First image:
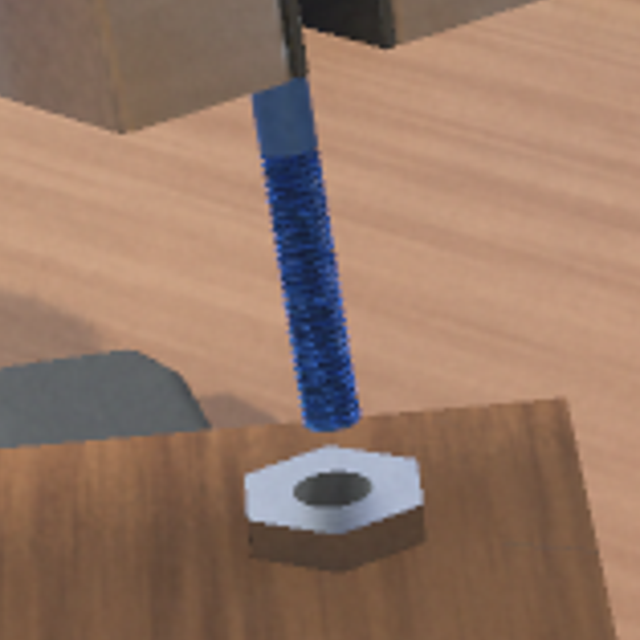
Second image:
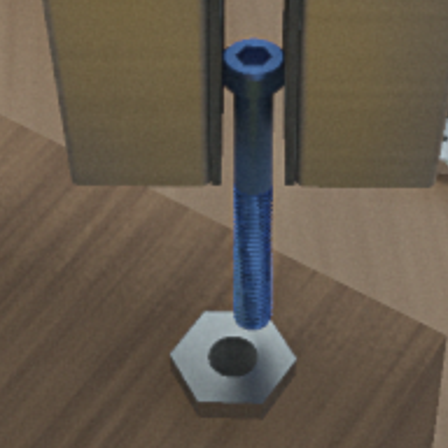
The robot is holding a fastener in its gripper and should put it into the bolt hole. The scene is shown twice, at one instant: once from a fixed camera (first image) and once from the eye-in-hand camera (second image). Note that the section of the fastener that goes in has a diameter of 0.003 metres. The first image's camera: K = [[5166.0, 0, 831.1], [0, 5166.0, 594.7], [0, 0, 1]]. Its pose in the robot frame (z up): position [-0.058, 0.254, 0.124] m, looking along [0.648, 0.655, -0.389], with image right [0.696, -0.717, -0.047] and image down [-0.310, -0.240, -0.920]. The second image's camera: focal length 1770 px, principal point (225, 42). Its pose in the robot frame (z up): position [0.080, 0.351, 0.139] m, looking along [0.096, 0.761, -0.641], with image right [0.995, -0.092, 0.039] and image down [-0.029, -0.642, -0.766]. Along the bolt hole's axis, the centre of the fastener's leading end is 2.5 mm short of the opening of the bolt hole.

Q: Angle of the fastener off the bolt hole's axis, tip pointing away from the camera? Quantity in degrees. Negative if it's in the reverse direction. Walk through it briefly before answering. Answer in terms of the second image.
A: If it were straight, the fastener would be seen about 37° from end-on
It's seen about 44° from end-on
Its rear end leans 44 - 37 = 7° away from the camera, so its tip points toward the camera
So: -7
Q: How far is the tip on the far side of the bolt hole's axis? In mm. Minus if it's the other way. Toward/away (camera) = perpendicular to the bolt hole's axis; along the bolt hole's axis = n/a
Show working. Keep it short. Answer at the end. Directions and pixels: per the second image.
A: The second image: tip at (252, 318), bolt hole at (233, 356)
The first image: tip at (332, 422), bolt hole at (333, 489)
Let g be the gap along the axis, d the offset away from the second image's camera, and s the offset to the right in the second image
s ≈ 1.6 mm
In the second image it looks 3.0 mm out along the axis: 0.58 g + 0.81 d - 0.01 s = 3.0
In the first image it looks 3.4 mm out along the axis: 0.89 g + 0.37 d + 0.25 s = 3.4
Solving: g = 2.6 mm, d = 1.9 mm
So: 1.9
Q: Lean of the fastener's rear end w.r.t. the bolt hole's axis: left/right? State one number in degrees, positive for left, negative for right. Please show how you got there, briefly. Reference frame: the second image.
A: Tip at (252, 318)
20 mm back along its center line: (253, 125)
If it were straight, that would be at (252, 148)
The difference has a component of 1.6 px right
At about 13.96 px/mm, that's 1.6 / 13.96 = 0.1 mm
Its rear end leans asin(0.1 / 20) = 0° that way
So: 0
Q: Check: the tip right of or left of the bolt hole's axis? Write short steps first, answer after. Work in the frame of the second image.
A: Tip at (252, 318), bolt hole at (233, 356)
Gap along the axis ≈ 2.5 mm
Pushed straight in, it lands at (252, 337)
Its miss has a component of 19.6 px right
Scale that way ≈ 12.56 px/mm
Offset = 19.6 / 12.56 = 1.6 mm
So: right
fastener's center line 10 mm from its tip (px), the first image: (302, 233)
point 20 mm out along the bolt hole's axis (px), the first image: (299, 118)
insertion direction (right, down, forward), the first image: [0.03, 0.88, 0.47]
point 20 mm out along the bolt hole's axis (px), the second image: (230, 192)
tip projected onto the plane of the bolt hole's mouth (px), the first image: (336, 467)
